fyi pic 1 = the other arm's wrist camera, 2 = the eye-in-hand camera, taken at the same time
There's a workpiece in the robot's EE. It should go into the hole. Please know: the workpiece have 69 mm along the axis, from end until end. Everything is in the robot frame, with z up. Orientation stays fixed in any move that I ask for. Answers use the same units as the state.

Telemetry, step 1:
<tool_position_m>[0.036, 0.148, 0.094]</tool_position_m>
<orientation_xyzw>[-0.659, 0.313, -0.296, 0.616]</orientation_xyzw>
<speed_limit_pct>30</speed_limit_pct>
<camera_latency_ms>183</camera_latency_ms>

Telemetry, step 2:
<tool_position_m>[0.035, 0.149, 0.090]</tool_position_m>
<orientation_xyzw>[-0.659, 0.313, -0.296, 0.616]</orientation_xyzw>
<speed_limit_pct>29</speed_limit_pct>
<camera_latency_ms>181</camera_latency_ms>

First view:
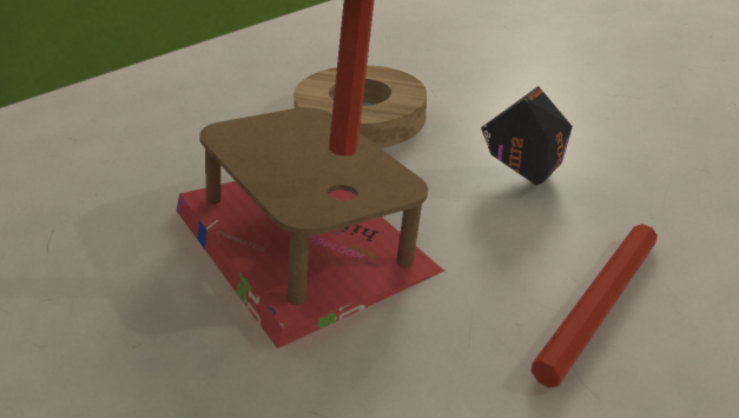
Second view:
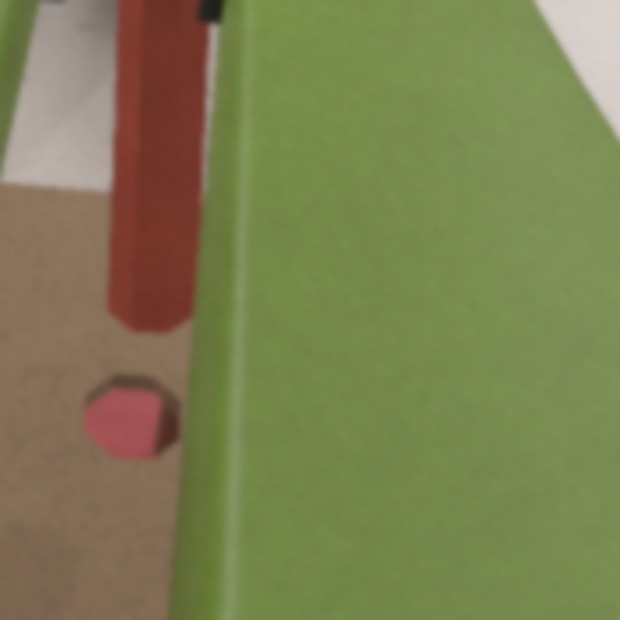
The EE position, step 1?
[0.036, 0.148, 0.094]
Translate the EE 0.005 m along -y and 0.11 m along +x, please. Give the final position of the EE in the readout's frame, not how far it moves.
[0.145, 0.144, 0.090]
